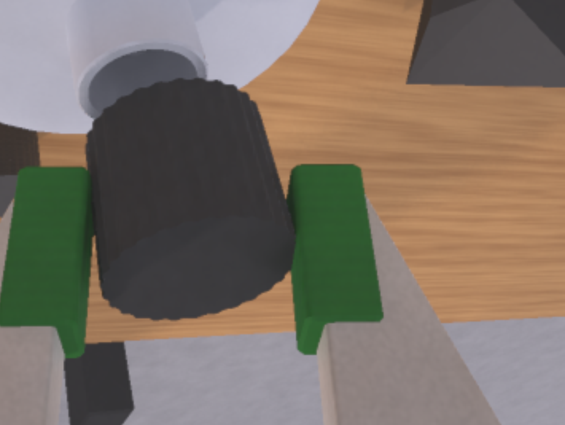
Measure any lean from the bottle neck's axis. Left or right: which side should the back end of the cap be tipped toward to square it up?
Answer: Right

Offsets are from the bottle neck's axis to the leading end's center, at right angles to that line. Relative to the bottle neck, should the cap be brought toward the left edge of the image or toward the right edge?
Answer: It should be brought toward the left edge.

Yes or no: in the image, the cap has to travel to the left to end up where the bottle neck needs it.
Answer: Yes

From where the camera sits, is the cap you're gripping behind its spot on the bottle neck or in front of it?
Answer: Behind
